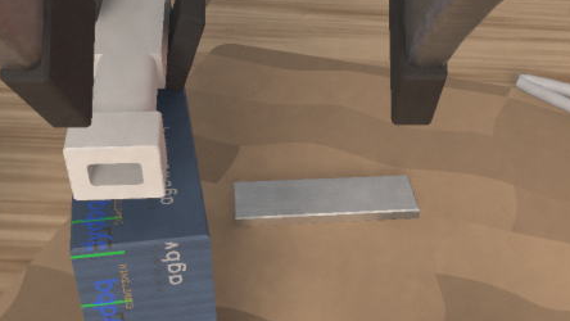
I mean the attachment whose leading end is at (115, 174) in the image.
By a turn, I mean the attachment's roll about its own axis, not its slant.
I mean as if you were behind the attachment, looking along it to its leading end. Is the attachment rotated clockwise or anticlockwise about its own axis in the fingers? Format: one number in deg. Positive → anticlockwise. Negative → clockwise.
-20
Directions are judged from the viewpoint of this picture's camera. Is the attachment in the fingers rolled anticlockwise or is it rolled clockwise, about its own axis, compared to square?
anticlockwise
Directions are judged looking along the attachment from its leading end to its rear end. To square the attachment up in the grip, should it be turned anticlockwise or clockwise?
clockwise
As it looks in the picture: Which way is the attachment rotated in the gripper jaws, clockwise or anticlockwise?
anticlockwise
